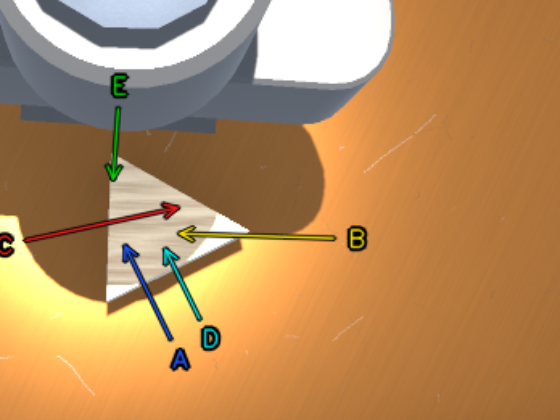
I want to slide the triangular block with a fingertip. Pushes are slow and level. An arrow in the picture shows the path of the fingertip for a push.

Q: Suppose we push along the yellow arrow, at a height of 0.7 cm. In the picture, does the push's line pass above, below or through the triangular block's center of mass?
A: Through it

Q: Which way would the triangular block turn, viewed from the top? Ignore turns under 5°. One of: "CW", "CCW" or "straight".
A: straight
